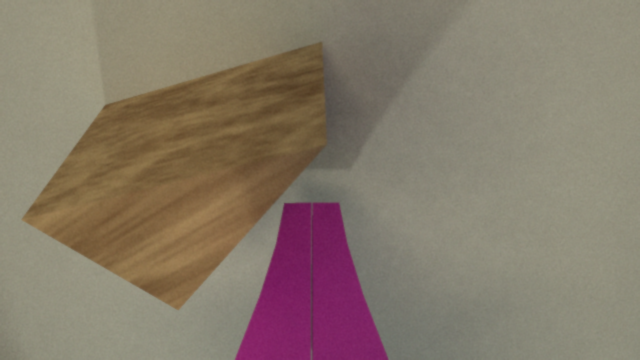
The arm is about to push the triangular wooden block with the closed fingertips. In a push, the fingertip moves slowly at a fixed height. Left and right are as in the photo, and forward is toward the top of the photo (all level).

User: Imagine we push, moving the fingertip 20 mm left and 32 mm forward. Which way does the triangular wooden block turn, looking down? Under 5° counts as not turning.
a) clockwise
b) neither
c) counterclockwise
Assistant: c
